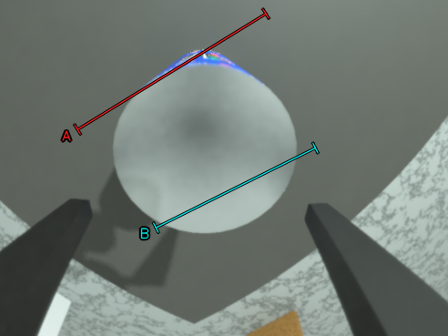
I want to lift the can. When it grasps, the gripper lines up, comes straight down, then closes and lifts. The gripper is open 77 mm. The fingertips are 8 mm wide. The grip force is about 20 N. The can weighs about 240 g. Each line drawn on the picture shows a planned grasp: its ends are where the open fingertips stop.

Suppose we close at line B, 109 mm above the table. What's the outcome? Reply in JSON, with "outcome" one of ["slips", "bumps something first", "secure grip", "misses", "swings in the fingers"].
{"outcome": "slips"}
